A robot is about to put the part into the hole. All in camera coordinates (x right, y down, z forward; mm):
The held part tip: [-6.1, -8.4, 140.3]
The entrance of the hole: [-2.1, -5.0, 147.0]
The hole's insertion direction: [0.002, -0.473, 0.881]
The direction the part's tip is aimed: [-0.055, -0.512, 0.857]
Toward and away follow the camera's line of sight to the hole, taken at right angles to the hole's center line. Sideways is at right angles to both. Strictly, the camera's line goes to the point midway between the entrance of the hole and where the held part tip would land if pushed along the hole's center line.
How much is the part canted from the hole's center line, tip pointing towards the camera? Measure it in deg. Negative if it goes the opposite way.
2
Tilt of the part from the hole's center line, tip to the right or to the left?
left
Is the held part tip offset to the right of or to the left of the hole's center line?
left
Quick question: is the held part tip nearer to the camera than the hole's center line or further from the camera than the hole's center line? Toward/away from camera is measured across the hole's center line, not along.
nearer
